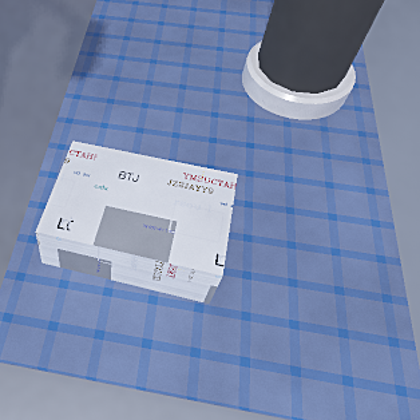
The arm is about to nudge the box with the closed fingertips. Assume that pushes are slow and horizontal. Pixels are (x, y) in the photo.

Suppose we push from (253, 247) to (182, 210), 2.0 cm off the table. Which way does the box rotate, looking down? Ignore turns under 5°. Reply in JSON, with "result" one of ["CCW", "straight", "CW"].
{"result": "CCW"}
